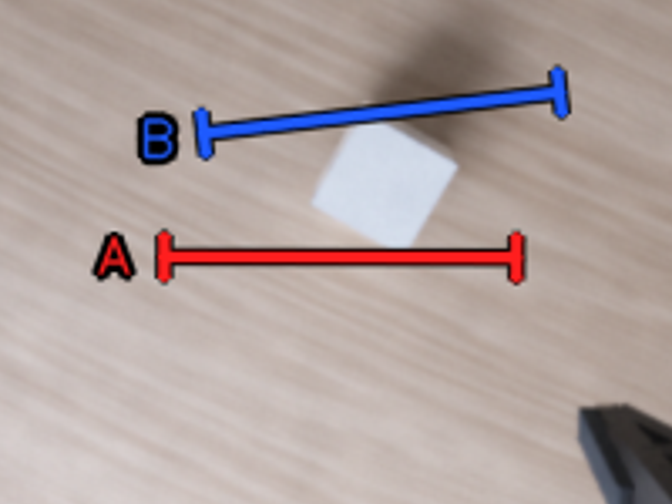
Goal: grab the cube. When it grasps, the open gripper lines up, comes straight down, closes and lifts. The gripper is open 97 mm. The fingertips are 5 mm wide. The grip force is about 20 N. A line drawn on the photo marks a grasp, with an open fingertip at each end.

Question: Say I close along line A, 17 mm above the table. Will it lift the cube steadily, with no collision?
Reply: No.
